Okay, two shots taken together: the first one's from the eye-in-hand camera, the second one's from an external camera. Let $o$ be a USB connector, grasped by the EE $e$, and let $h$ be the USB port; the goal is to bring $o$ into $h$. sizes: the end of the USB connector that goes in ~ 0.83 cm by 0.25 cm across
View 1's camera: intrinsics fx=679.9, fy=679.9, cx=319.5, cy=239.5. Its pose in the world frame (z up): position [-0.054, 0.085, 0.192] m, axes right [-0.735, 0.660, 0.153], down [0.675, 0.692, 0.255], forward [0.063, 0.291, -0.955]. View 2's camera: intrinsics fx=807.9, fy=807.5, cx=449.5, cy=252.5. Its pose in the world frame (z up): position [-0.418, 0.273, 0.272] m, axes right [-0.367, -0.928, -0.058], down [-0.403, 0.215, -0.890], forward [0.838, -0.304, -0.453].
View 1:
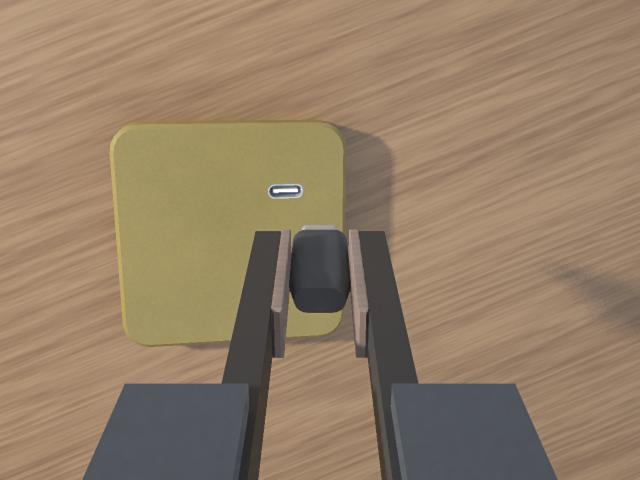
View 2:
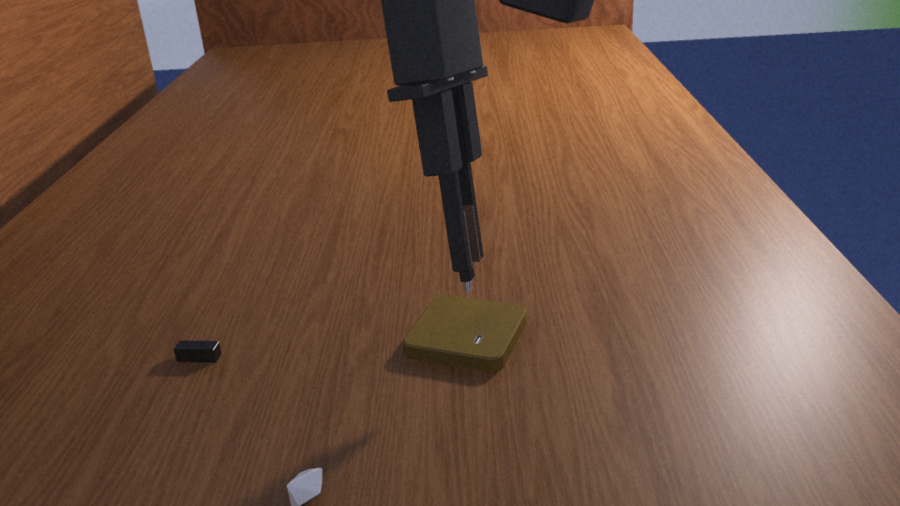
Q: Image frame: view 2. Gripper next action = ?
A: Swing the USB connector's back end 5 degrees to the right and 11 degrees toward the viewer, pivoting on its tip. Move the USB connector 4 mm to the right and 3 mm away from the viewer. Then push it straight in.
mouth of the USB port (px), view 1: (285, 191)
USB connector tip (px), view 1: (320, 229)
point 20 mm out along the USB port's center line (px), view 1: (294, 206)
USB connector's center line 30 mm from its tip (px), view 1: (320, 291)
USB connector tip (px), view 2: (469, 290)
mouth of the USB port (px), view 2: (478, 339)
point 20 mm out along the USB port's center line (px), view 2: (476, 310)
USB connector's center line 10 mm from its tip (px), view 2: (467, 273)
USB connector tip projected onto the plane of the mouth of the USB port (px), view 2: (472, 342)
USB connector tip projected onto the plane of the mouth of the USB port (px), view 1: (300, 199)
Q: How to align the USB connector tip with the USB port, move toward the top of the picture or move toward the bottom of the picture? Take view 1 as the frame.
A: up
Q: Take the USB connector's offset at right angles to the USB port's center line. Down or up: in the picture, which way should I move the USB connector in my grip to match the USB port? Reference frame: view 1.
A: up
